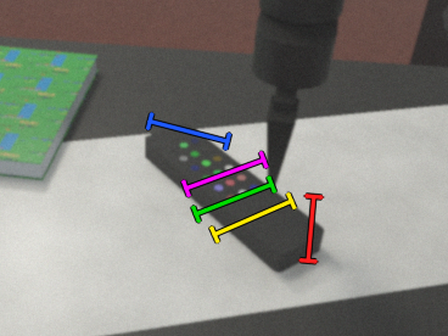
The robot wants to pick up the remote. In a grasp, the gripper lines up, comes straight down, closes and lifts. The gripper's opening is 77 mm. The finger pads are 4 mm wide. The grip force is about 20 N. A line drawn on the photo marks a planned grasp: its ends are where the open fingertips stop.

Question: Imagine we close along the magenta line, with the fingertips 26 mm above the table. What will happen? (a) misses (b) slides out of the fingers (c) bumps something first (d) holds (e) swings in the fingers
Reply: a
